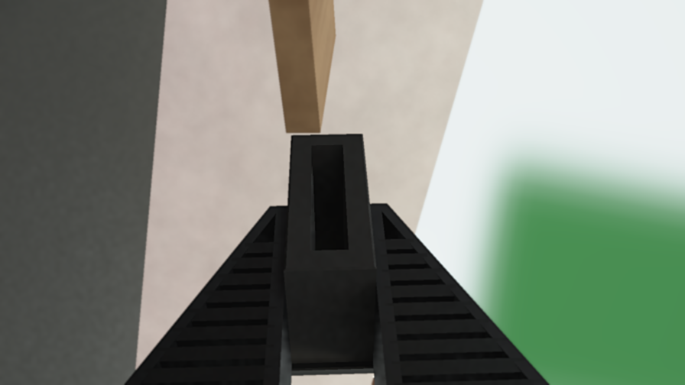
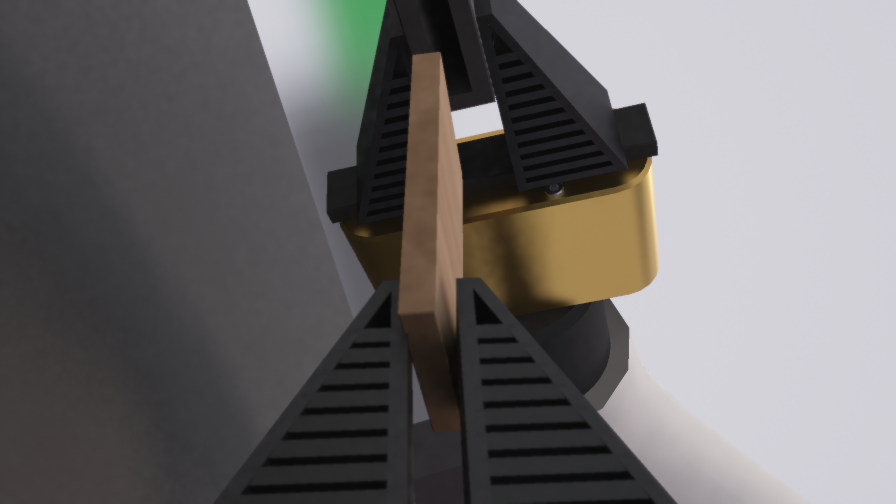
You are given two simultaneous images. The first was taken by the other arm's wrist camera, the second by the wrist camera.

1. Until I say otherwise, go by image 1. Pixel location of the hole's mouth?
(328, 192)
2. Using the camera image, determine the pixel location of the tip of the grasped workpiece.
(313, 80)
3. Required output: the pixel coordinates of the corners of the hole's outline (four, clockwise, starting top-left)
(311, 145), (342, 144), (348, 249), (310, 250)
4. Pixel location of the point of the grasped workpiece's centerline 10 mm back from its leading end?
(308, 24)
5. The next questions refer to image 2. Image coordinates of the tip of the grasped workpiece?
(439, 118)
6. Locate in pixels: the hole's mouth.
(441, 34)
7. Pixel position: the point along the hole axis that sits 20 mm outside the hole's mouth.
(444, 87)
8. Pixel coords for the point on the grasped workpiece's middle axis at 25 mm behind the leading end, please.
(437, 205)
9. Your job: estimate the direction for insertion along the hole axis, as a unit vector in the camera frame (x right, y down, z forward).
[-0.04, -0.71, 0.70]
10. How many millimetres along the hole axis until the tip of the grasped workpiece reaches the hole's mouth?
26.1 mm
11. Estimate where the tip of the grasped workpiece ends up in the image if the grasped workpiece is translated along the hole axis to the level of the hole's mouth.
(435, 47)
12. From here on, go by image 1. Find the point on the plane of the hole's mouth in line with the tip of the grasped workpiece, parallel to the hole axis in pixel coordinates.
(318, 201)
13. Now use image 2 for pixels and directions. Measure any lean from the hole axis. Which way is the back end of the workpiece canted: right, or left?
It's canted left.
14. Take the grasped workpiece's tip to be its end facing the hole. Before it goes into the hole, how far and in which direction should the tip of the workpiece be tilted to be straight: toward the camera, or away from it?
2° away from the camera
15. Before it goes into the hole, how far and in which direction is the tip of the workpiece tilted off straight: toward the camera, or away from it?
2° toward the camera
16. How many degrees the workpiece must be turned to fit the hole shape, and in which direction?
6° counterclockwise
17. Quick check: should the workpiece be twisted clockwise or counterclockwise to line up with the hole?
counterclockwise
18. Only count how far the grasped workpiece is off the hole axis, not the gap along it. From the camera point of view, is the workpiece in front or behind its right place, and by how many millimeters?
Behind, 3.1 mm
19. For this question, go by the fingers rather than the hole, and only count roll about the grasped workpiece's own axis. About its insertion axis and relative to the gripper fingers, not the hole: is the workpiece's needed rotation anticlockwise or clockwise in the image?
clockwise
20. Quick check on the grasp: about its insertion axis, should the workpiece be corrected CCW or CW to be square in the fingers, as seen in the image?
CW
